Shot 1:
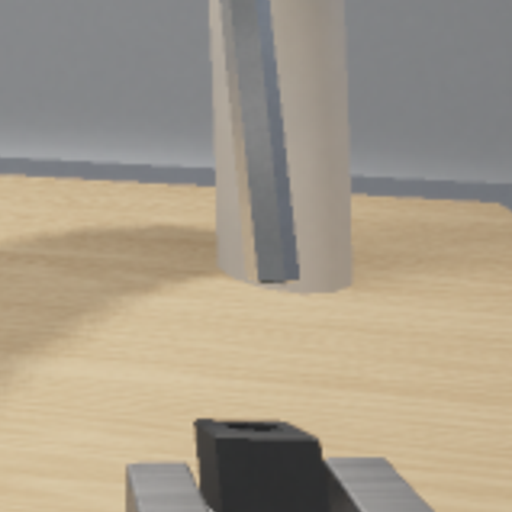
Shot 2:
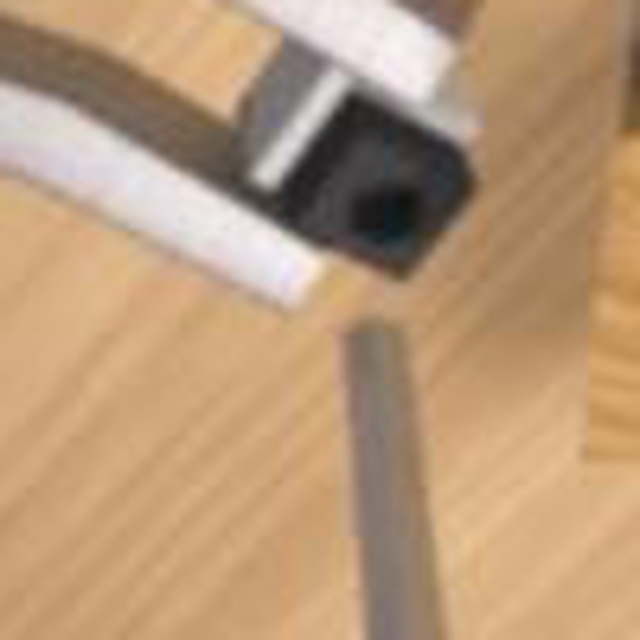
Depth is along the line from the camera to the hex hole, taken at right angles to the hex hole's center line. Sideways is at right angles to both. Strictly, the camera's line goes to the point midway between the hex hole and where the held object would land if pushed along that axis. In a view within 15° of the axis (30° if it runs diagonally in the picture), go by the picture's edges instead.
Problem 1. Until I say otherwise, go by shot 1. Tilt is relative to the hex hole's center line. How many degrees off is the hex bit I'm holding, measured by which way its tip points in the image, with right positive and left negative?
-1.7°
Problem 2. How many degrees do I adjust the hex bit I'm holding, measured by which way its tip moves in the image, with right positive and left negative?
1.7°
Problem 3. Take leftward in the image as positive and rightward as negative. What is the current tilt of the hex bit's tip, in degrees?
1.7°
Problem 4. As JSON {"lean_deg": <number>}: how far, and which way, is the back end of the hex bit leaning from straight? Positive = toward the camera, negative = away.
{"lean_deg": 8.4}
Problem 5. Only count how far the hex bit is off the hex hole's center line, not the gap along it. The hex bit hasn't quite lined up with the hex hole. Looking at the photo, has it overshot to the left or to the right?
It has overshot to the right.
